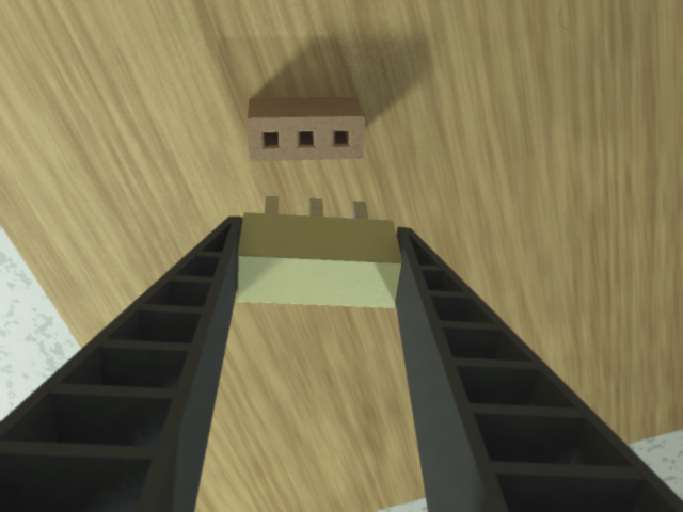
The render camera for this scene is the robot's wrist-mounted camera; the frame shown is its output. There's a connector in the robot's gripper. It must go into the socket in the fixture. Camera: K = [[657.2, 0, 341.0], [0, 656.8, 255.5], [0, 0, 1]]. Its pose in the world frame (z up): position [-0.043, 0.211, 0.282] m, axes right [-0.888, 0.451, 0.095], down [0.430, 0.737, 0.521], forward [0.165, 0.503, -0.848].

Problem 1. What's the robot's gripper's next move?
Swing the connector's back end 2° to the right, pivoting on its leading end. Twist it 4° anticlockwise, as seen from its back end. Then guide it straight in.

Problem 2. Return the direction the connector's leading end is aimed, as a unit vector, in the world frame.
[-0.04, 0.00, -1.00]

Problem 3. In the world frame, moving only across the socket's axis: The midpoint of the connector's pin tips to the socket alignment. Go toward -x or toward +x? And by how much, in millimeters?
0.0 mm

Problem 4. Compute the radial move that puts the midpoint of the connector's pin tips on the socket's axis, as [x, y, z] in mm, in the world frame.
[0.0, -0.1, 0.0]

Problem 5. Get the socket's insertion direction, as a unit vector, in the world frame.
[0.00, 0.00, -1.00]

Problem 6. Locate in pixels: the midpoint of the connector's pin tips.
(315, 204)

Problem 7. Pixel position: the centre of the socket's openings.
(306, 139)

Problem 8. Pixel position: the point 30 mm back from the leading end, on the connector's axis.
(318, 263)

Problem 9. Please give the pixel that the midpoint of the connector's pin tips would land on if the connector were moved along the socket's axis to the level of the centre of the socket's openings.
(306, 139)

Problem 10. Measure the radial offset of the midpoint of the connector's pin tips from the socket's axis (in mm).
0.1 mm
